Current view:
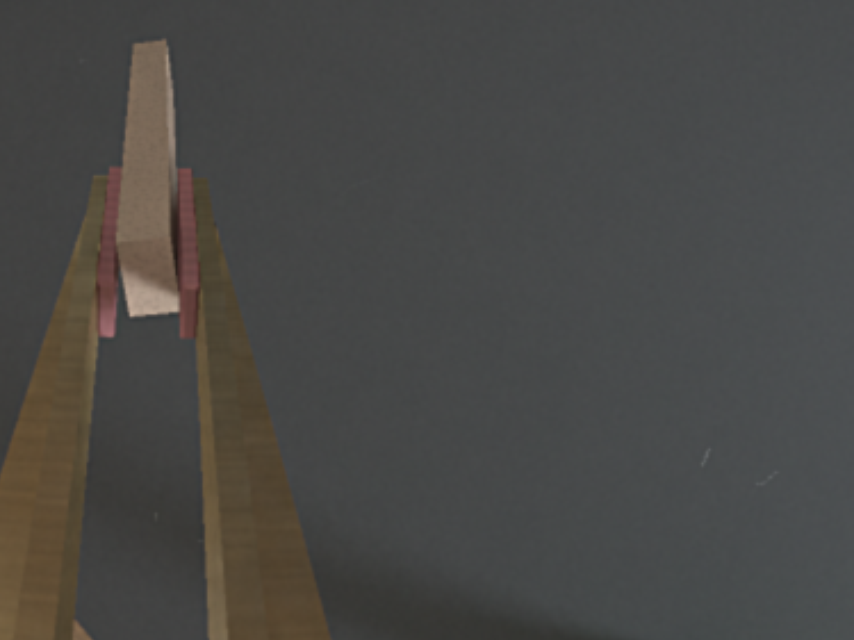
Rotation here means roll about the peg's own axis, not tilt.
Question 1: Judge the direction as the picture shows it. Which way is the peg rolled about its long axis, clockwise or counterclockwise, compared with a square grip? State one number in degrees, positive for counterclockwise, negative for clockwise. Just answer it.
9
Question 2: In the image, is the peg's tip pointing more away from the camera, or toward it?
away
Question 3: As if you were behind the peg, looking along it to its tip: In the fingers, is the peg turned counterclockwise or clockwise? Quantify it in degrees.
counterclockwise, 9 degrees
